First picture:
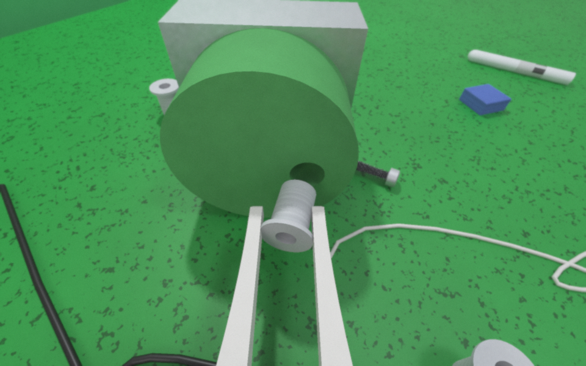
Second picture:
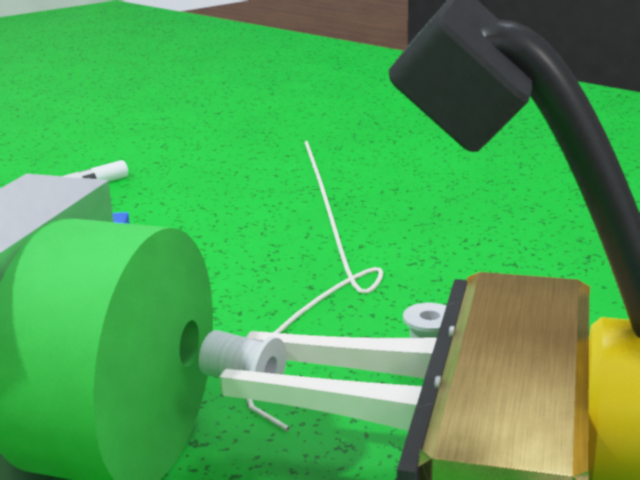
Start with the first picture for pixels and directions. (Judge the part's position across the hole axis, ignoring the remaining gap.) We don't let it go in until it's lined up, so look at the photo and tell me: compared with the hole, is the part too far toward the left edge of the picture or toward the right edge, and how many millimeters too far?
Toward the left edge, 4 mm
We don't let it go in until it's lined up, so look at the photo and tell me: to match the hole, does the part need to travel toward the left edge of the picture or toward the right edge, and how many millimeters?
Toward the right edge, 4 mm
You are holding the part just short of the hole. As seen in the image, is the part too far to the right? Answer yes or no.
No
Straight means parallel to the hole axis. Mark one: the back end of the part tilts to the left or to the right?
left
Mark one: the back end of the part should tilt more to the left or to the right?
right
